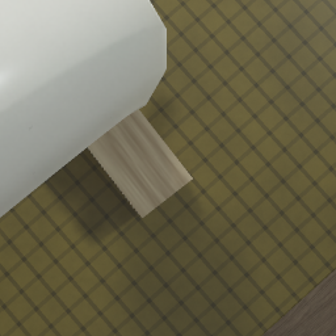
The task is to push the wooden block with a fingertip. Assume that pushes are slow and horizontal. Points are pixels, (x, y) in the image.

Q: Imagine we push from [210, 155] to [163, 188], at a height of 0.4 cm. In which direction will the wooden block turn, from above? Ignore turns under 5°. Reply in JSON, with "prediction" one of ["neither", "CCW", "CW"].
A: {"prediction": "CW"}
